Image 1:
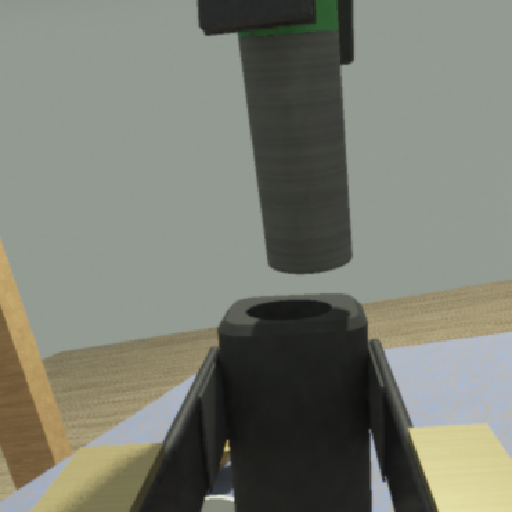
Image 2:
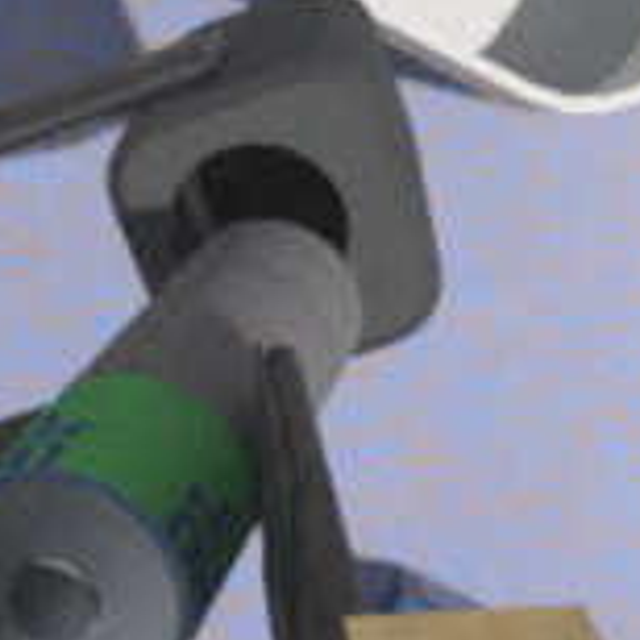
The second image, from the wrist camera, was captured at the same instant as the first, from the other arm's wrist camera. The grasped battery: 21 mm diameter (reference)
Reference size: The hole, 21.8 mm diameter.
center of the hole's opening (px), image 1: x=289, y=309
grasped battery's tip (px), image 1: x=310, y=259
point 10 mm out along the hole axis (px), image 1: x=286, y=269
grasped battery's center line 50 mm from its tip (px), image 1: x=288, y=33
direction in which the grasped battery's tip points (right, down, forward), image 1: [0.07, 0.89, 0.45]
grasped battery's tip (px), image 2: x=270, y=309
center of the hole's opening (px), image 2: x=257, y=233
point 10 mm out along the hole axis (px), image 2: x=253, y=255
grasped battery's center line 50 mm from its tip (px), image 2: x=136, y=490
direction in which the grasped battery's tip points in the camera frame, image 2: [0.22, -0.29, 0.93]
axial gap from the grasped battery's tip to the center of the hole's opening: 12.3 mm
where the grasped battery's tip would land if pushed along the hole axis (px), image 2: x=274, y=279
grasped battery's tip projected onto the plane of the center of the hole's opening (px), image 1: x=312, y=308

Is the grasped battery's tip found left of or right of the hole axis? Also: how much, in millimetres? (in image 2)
right, 2.8 mm

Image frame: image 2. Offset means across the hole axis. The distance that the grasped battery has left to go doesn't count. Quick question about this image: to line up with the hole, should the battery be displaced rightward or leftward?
It should be displaced leftward.

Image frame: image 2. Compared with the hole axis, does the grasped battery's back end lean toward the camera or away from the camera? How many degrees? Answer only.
away, 3°

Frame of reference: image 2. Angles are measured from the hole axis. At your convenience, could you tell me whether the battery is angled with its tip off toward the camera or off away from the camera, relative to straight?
Toward

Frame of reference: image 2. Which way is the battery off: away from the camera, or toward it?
away
